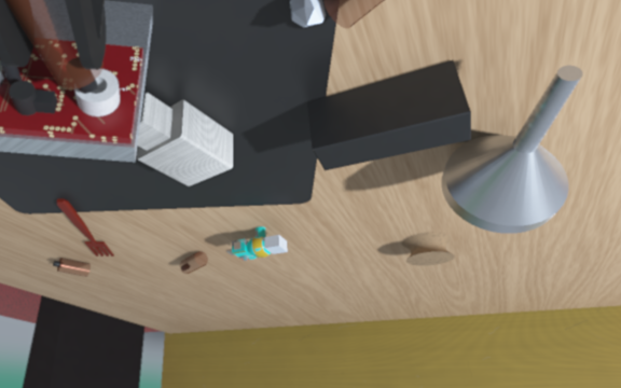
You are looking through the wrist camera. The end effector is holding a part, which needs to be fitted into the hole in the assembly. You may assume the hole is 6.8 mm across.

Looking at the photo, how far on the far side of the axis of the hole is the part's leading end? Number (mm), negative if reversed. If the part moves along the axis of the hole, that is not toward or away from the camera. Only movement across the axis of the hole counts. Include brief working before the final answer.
Leading end at (88, 86), hole at (96, 85)
Gap along the axis ≈ 2.0 mm
Pushed straight in, it lands at (89, 91)
Its miss has a component of 5.1 px closer to the camera
Scale that way ≈ 2.49 px/mm
Offset = 5.1 / 2.49 = 2.0 mm
Answer: -2.0
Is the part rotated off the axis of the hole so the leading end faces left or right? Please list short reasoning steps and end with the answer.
Leading end at (88, 86)
20 mm back along its center line: (57, 32)
If it were straight, that would be at (79, 36)
The difference has a component of 20.9 px left
At about 3.83 px/mm, that's 20.9 / 3.83 = 5.5 mm
Its rear end leans asin(5.5 / 20) = 16° that way, so its leading end points right
Answer: Right
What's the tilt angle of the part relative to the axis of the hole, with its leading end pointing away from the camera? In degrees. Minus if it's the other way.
-11
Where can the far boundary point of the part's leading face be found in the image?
(88, 80)
